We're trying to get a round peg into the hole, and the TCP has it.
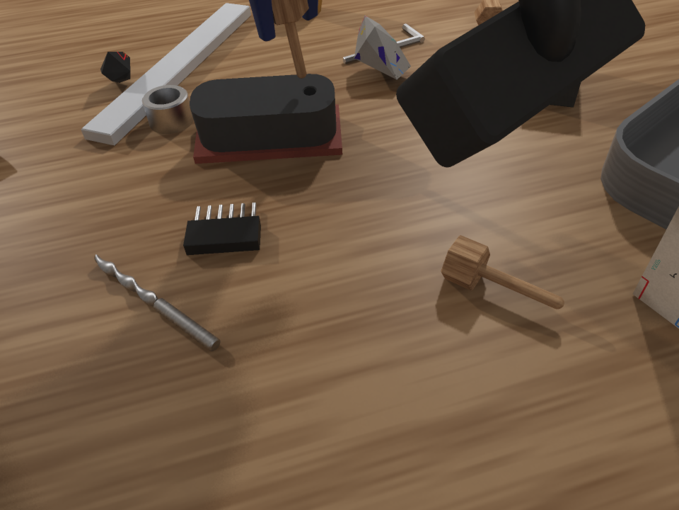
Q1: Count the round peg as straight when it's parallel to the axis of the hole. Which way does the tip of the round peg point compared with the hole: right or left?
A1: Right
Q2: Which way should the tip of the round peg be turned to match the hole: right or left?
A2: Left
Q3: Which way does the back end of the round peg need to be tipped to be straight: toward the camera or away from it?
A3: The back end needs to be tipped toward the camera.
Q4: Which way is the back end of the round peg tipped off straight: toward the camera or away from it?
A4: The back end is tipped away from the camera.
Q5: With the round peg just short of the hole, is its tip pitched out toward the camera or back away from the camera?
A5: Out toward the camera
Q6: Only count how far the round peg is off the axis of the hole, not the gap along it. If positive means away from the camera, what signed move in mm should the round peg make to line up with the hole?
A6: -2 mm
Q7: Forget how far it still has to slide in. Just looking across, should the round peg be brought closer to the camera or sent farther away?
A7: closer
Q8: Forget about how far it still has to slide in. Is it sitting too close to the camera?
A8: No
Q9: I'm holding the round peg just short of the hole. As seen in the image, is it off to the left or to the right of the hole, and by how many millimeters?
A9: To the left, 3 mm
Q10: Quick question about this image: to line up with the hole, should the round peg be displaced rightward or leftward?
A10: It should be displaced rightward.
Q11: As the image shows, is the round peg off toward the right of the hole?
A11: No
